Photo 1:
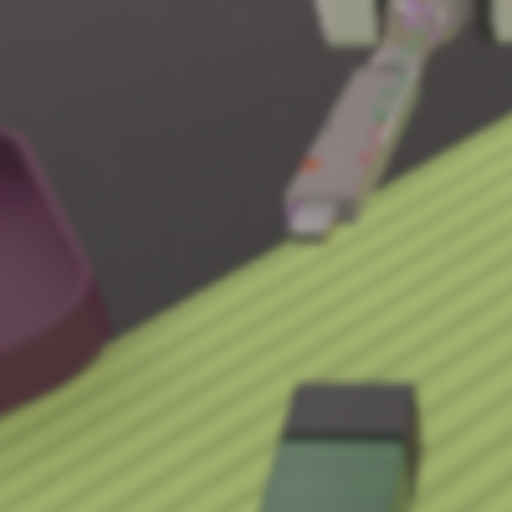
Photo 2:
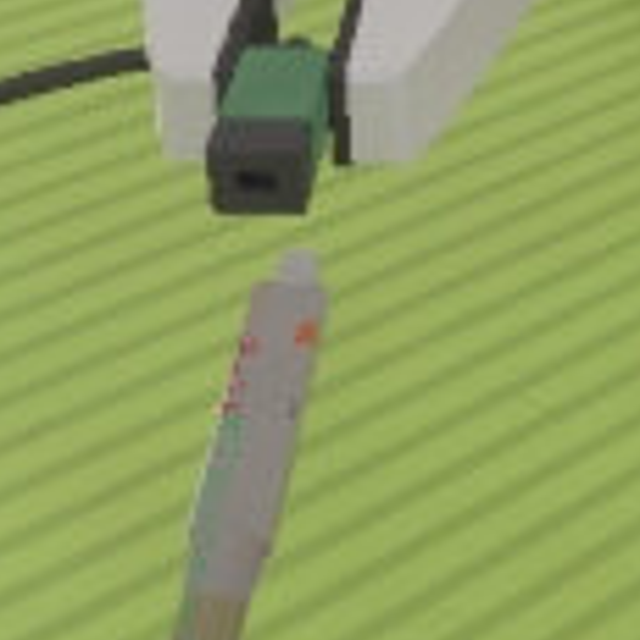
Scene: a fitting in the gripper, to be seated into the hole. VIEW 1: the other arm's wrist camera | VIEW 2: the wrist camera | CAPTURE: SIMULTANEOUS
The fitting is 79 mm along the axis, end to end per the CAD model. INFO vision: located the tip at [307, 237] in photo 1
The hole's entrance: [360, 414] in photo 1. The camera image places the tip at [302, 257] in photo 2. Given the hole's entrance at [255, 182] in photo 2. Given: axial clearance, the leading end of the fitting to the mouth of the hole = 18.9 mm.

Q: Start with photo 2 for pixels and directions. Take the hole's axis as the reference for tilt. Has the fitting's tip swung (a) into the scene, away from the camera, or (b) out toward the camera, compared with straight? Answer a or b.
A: b
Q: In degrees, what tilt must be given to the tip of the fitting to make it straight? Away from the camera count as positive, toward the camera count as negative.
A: +10.5°
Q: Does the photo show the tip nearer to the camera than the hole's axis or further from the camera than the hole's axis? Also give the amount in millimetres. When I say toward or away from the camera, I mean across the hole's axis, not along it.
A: nearer, 5 mm
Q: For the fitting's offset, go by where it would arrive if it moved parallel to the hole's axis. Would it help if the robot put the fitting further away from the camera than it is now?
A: Yes
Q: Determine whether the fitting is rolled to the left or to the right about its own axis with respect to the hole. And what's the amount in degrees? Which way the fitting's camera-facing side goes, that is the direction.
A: Unclear from this view: somewhere between 32.0 degrees left and 4.0 degrees right. A closer look or another angle would help.
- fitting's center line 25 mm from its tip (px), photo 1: [369, 117]
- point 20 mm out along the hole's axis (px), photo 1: [398, 256]
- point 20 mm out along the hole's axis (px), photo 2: [219, 291]
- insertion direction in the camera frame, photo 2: [0.03, -0.49, 0.87]
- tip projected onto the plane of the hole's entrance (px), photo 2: [329, 156]
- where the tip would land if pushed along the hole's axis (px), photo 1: [261, 386]
